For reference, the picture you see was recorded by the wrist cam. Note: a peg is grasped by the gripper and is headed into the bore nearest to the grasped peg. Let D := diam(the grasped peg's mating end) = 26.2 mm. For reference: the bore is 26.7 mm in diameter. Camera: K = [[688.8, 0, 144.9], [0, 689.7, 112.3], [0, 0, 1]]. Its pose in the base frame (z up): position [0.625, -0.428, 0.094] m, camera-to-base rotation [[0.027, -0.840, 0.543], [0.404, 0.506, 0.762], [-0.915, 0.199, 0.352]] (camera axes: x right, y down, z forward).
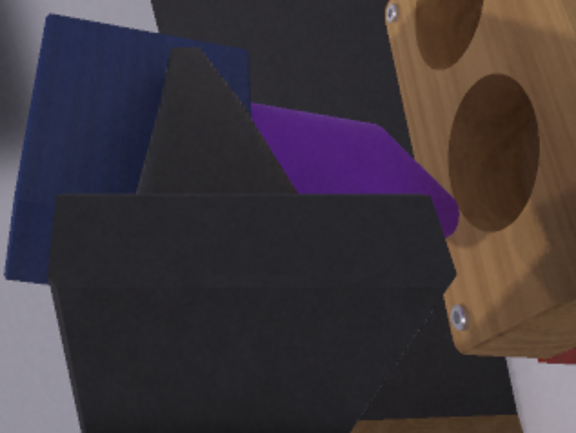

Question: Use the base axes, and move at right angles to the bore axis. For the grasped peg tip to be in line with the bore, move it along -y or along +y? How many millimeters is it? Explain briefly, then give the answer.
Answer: Move toward the bottom of the picture ≈ -11.2 mm, along [-0.87, 0.42, 0.24]
Move to the far side ≈ 0.8 mm, along [0.48, 0.76, 0.43]
y: -11.2 × 0.42 + 0.8 × 0.76 = -4.1 mm
So: -y, 4.1 mm
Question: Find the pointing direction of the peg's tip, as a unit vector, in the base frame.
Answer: [-0.03, 0.59, -0.81]
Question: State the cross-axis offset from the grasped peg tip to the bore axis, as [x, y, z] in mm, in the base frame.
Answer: [10.2, -4.1, -2.3]
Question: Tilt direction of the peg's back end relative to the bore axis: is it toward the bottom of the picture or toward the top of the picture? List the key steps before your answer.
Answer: Tip at (446, 216)
50 mm back along its center line: (152, 171)
If it were straight, that would be at (146, 195)
The difference has a component of 26.0 px toward the top of the picture
At about 6.37 px/mm, that's 26.0 / 6.37 = 4.1 mm
Its back end leans asin(4.1 / 50) = 5° that way, so its tip points toward the bottom of the picture
So: up
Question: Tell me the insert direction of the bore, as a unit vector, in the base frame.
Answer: [0.00, 0.49, -0.87]
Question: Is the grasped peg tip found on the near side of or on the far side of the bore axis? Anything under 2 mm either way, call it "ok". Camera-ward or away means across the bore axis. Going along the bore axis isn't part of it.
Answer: ok
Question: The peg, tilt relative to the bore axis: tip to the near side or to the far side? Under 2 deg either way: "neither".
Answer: far side
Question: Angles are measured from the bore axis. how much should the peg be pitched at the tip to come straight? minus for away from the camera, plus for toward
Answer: +5°
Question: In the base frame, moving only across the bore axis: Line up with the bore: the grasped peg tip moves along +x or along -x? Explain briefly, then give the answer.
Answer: Move toward the bottom of the picture ≈ -11.2 mm, along [-0.87, 0.42, 0.24]
Move to the far side ≈ 0.8 mm, along [0.48, 0.76, 0.43]
x: -11.2 × -0.87 + 0.8 × 0.48 = 10.1 mm
So: +x
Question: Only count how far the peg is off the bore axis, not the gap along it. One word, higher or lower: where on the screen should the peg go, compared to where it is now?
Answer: higher
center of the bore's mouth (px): (488, 152)
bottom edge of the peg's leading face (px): (444, 237)
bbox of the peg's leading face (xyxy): [434, 195, 459, 237]
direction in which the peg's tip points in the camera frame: [0.98, 0.16, 0.15]
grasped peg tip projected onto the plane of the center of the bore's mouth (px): (488, 219)
